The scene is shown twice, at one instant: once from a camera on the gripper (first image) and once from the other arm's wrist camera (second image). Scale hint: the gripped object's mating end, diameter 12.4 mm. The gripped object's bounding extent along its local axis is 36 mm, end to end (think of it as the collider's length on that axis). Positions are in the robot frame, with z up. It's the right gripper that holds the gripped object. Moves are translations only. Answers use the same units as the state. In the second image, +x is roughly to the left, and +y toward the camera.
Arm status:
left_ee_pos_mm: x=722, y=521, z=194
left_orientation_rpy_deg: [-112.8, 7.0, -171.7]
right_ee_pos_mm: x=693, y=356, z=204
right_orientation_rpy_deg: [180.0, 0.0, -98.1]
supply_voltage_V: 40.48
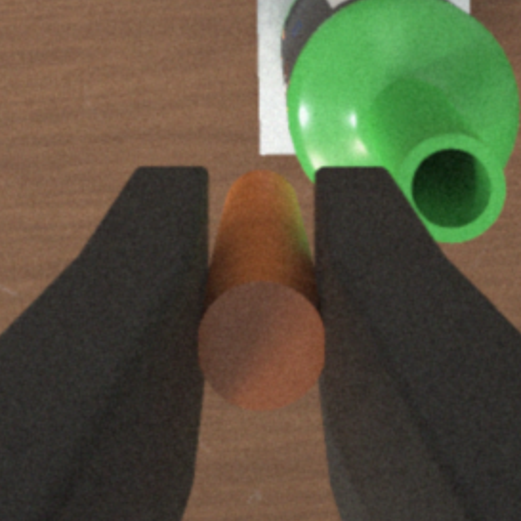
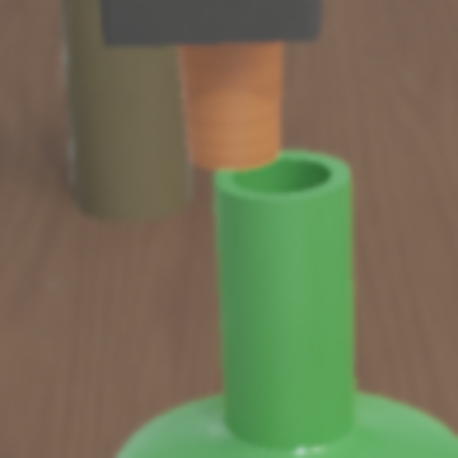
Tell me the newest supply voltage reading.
40.48 V
